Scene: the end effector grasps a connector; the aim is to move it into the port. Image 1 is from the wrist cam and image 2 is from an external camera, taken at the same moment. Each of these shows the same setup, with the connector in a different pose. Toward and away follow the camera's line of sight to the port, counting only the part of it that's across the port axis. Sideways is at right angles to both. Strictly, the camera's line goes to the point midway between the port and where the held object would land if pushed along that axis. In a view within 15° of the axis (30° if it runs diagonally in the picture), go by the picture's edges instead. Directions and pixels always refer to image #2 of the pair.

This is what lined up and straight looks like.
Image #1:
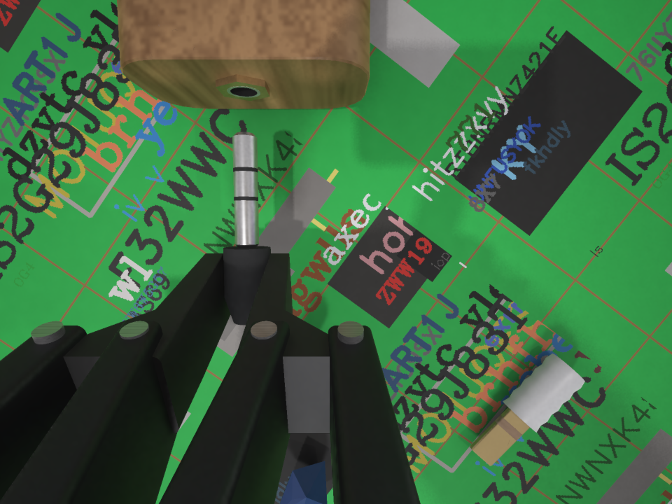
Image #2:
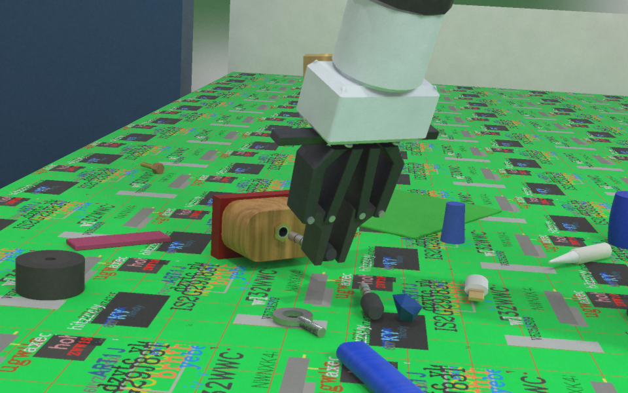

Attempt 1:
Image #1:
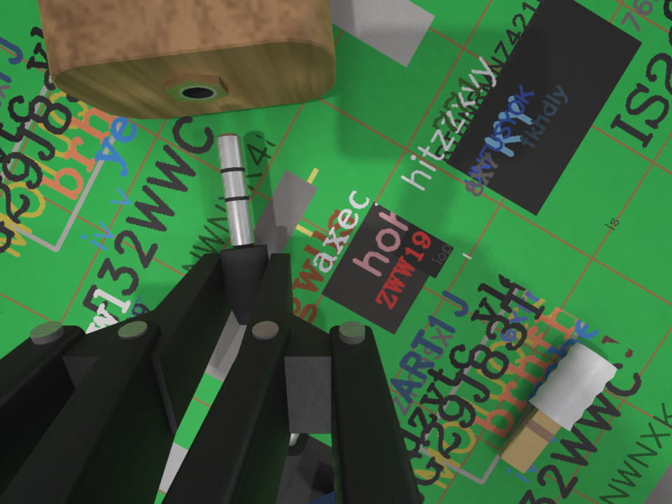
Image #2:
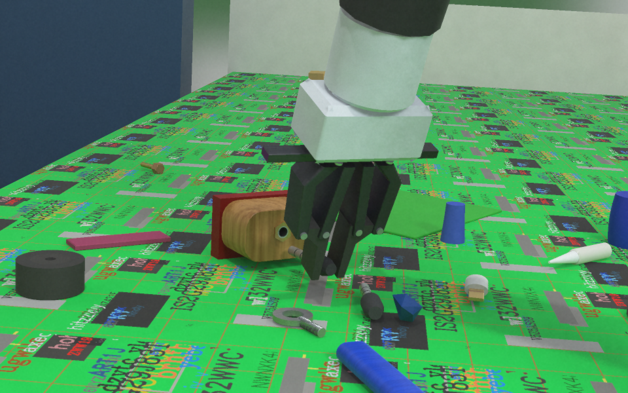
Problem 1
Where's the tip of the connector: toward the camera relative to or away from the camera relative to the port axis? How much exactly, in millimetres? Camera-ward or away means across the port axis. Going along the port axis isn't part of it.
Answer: Away, 7.5 mm
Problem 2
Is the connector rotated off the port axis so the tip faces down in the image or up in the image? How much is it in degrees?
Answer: 0°
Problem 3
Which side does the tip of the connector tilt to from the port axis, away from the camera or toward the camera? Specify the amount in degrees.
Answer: 0°
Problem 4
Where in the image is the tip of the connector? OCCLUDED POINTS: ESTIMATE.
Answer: [291, 250]

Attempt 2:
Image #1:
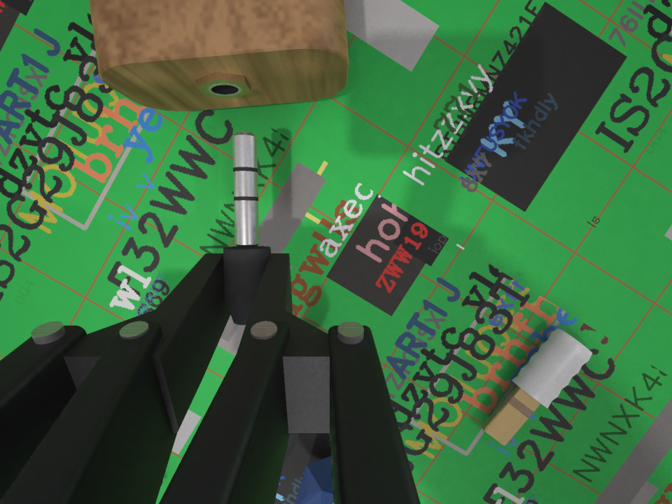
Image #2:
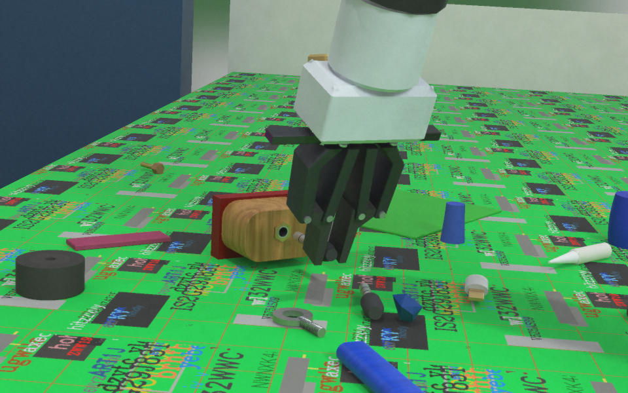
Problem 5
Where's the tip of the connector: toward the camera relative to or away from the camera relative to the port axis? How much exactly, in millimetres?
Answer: Away, 3.6 mm
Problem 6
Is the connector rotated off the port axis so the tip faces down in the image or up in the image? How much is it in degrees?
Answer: Up, 2°
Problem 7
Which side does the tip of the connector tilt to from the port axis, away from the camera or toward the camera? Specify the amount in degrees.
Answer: Away, 4°
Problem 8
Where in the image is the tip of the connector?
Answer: [296, 235]

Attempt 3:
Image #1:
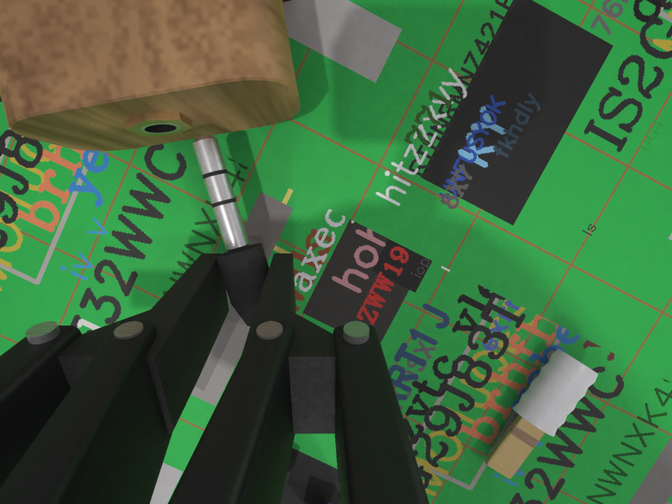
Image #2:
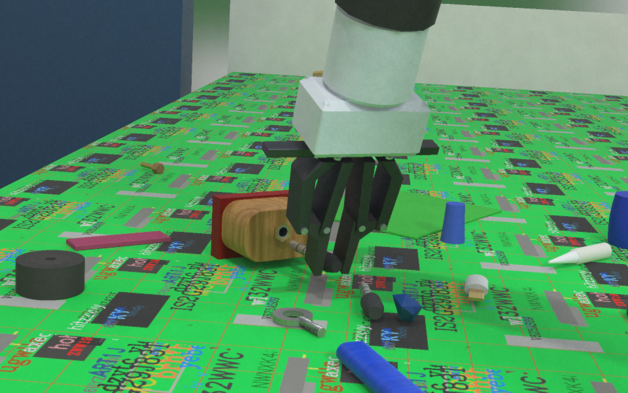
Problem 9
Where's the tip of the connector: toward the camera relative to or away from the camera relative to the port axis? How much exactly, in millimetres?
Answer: Away, 9.9 mm
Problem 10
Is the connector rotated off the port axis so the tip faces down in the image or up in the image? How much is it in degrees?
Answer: 0°
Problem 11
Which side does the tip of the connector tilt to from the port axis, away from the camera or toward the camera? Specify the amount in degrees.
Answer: Toward, 6°
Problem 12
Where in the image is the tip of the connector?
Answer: [291, 244]

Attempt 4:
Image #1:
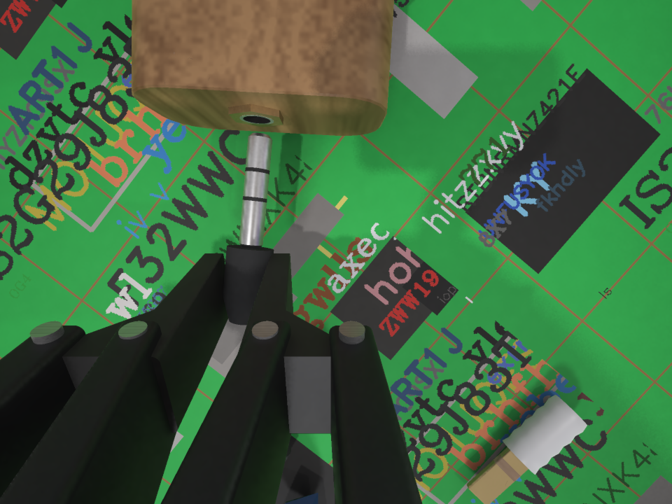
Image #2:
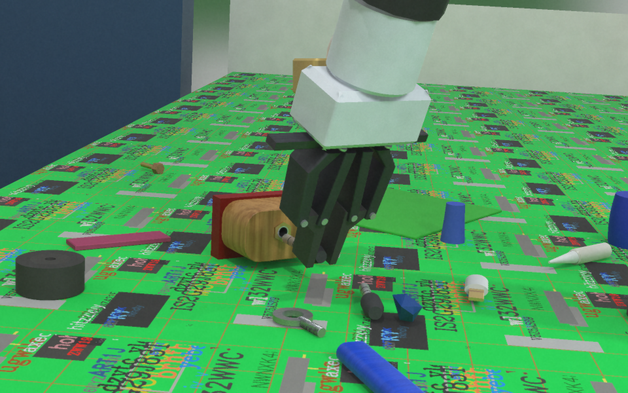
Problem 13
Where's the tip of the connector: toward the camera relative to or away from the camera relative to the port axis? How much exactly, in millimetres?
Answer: Away, 1.9 mm
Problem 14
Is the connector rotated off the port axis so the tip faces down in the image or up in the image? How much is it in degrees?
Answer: Up, 1°
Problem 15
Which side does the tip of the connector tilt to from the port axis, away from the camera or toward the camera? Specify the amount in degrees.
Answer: Away, 3°
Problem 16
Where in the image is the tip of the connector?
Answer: [285, 237]

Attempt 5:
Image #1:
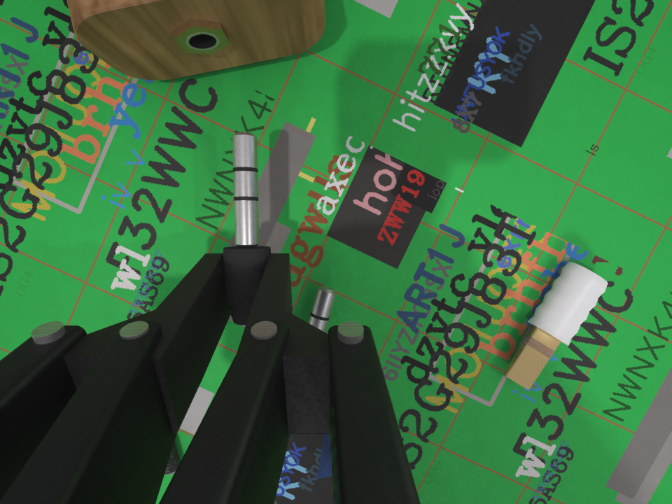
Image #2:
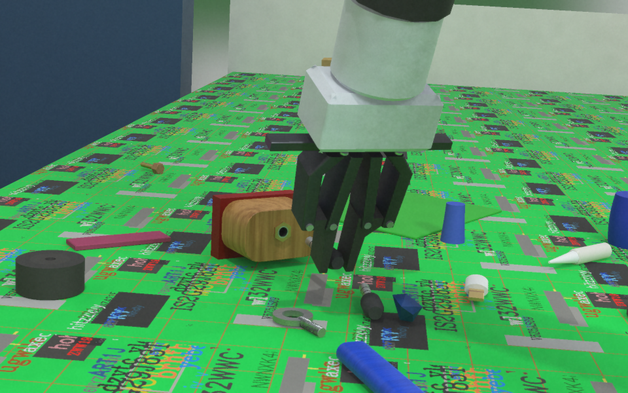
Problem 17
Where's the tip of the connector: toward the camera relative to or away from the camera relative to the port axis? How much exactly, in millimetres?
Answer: Away, 5.4 mm
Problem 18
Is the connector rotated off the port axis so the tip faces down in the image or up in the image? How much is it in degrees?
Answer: Up, 6°
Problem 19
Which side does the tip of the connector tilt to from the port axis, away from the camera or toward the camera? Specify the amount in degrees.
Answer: Away, 9°
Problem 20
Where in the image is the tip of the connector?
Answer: [309, 240]
